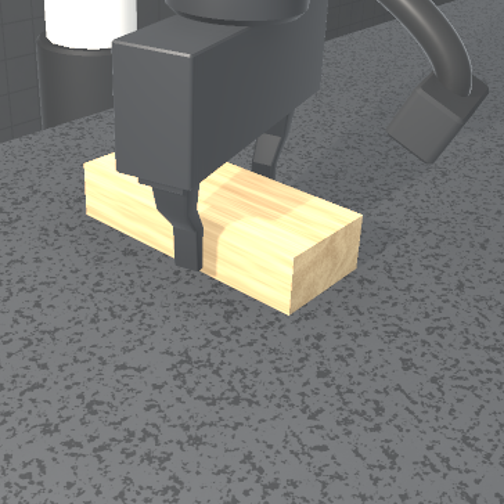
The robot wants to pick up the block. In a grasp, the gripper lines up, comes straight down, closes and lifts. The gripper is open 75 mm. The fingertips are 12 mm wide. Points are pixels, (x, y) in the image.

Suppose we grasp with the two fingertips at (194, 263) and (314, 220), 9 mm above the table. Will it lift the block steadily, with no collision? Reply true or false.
true
